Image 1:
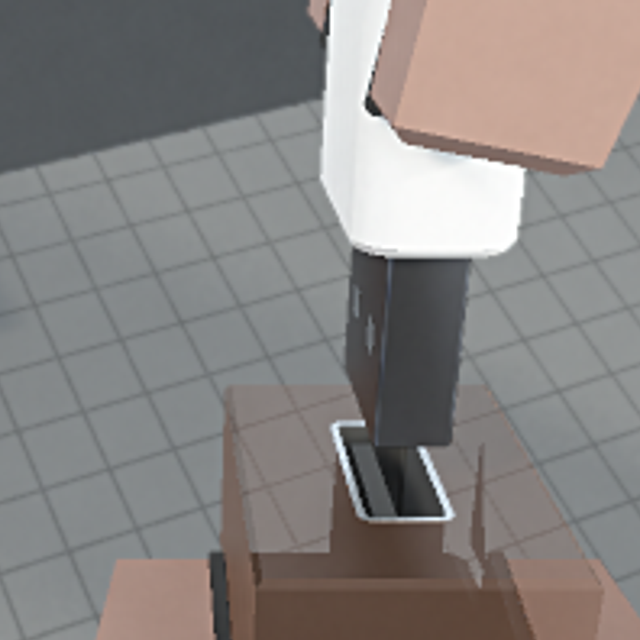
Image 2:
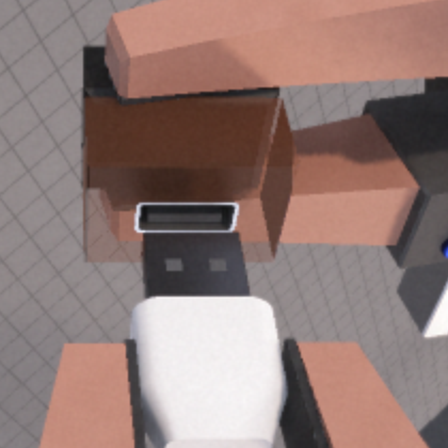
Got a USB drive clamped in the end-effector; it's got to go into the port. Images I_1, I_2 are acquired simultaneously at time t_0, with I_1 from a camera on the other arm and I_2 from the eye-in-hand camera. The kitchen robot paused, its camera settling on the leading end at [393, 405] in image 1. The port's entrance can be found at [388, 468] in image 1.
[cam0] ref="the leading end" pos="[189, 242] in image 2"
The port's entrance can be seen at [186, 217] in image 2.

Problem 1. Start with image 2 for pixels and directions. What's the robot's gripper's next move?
It's lined up and straight, so slide it straight in.
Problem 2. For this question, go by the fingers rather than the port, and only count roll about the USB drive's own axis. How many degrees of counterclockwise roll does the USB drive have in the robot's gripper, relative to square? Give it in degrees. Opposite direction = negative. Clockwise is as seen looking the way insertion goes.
0
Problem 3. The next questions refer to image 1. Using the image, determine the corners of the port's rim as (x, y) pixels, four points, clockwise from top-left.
[336, 425], [408, 425], [447, 517], [365, 517]
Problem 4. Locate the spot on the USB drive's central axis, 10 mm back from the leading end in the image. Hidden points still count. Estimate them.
[407, 248]
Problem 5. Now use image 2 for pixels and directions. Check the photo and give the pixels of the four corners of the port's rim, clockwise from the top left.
[140, 204], [235, 204], [230, 229], [137, 229]
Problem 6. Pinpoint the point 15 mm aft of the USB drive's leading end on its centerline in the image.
[202, 339]
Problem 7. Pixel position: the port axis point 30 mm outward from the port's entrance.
[212, 422]
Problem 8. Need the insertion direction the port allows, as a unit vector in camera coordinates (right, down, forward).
[-0.02, -0.73, 0.69]
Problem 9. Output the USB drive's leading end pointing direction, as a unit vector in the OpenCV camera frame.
[-0.02, -0.73, 0.69]
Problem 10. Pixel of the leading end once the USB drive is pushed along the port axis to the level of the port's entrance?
[186, 217]
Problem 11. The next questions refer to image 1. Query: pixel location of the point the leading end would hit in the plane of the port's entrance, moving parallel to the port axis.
[388, 468]
